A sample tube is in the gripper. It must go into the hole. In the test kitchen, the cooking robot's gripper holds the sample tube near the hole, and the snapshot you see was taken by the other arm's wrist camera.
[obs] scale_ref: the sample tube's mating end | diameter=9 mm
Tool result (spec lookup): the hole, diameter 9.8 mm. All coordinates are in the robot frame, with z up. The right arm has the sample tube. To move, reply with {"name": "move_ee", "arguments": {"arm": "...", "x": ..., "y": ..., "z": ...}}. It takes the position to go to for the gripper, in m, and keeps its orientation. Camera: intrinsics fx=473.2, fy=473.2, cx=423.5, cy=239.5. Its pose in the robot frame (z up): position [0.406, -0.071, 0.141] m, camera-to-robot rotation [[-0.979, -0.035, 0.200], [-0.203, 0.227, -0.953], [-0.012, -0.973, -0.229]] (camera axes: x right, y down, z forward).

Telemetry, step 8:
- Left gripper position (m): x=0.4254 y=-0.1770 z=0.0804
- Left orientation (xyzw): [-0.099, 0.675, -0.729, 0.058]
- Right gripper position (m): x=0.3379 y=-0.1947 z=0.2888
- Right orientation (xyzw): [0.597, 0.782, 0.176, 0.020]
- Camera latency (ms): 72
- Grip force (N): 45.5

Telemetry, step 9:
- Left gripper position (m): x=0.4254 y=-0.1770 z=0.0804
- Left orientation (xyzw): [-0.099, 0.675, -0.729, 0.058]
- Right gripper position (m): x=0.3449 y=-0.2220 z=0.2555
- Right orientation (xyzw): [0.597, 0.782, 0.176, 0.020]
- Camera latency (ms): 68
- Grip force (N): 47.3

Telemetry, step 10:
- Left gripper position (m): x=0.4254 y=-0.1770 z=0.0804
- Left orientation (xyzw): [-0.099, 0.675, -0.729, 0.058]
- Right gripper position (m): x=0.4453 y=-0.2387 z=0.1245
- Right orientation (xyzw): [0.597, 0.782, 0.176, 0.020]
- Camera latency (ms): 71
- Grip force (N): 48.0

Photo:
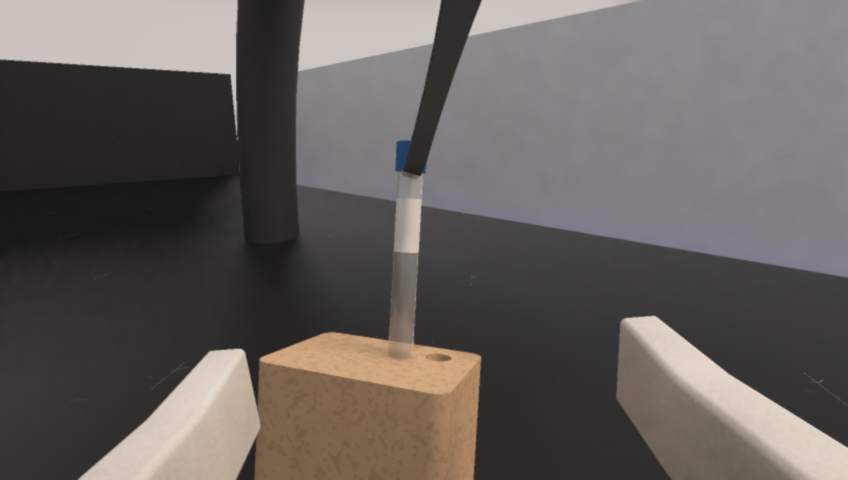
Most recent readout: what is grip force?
48.0 N
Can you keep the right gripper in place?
{"name": "move_ee", "arguments": {"arm": "right", "x": 0.4453, "y": -0.2387, "z": 0.1245}}
